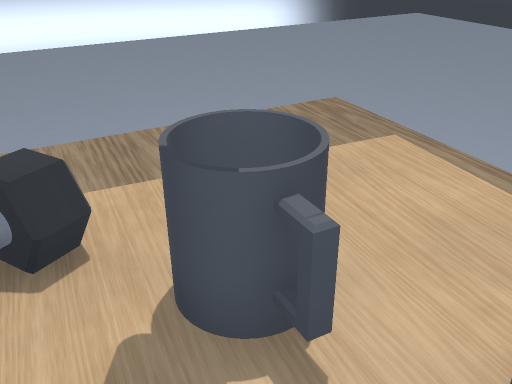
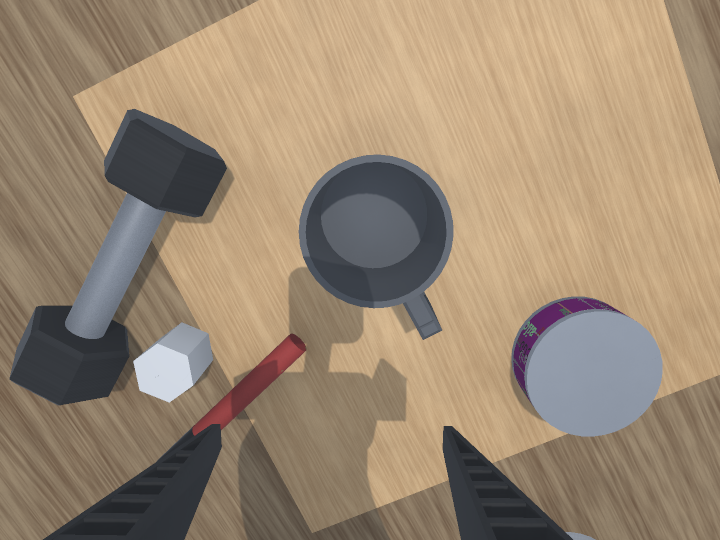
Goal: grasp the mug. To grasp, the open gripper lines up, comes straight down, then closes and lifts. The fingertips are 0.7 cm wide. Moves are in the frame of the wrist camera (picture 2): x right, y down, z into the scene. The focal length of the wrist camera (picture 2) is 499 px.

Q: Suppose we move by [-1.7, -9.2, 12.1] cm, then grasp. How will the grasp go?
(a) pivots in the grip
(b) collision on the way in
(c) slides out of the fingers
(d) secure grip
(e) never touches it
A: d

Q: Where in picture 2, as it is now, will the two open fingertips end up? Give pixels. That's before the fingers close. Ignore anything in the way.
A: [251, 184] and [371, 184]

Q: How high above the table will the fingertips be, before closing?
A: 6.6 cm

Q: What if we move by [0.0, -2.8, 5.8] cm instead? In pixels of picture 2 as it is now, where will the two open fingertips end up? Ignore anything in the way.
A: [261, 317] and [418, 318]

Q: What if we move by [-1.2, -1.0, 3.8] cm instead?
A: [216, 373] and [390, 375]

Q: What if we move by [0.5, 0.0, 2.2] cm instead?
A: [254, 413] and [446, 415]

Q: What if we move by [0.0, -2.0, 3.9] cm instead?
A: [251, 343] and [424, 344]

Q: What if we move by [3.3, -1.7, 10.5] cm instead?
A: [347, 331] and [474, 332]

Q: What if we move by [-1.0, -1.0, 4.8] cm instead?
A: [228, 367] and [394, 368]

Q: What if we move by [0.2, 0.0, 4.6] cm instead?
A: [260, 394] and [427, 396]

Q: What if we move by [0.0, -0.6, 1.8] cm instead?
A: [237, 396] and [433, 398]
